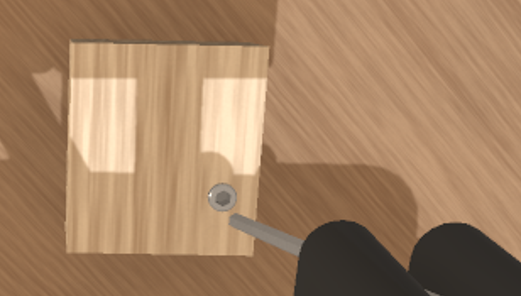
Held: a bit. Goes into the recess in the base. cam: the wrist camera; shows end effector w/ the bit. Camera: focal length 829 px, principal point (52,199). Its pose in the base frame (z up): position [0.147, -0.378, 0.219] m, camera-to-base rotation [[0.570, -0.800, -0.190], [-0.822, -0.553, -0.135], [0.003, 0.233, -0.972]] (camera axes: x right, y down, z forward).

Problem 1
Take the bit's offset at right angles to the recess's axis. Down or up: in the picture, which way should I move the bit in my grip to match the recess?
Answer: up

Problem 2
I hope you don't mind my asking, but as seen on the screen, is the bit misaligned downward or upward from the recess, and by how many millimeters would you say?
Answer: Downward, 0.7 mm

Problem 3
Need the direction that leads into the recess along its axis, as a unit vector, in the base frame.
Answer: [0.00, 0.00, -1.00]

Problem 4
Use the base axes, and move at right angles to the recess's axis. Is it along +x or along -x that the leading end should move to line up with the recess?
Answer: +x

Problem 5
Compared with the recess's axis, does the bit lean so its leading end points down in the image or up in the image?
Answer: down

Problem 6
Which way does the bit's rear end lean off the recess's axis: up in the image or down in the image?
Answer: up

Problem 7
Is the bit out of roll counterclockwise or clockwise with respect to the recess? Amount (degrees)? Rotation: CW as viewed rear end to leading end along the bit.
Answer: Can't tell exactly from this view: somewhere between 25° clockwise and 4° counterclockwise. I'd look again from closer, or from another side.

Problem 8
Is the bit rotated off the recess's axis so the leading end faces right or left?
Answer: left

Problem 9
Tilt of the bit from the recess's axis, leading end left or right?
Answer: left

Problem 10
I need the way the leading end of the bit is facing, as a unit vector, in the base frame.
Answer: [-0.17, 0.09, -0.98]

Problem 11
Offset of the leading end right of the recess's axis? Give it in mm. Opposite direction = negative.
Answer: -1.0

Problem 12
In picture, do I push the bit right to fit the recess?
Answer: Yes

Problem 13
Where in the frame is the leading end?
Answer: (234,220)

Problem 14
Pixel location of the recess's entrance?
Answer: (223,198)

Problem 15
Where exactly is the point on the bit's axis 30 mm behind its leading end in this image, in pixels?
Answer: (297,247)

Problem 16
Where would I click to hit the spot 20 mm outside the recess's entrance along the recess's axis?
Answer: (241,219)

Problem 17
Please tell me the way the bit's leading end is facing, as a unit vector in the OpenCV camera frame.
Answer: [-0.17, -0.14, 0.97]

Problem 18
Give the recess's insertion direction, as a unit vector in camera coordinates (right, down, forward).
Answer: [0.00, -0.23, 0.97]

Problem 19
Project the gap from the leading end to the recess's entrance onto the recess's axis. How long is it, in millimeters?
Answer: 17.9 mm

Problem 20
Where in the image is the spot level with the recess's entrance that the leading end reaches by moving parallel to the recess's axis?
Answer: (218,201)
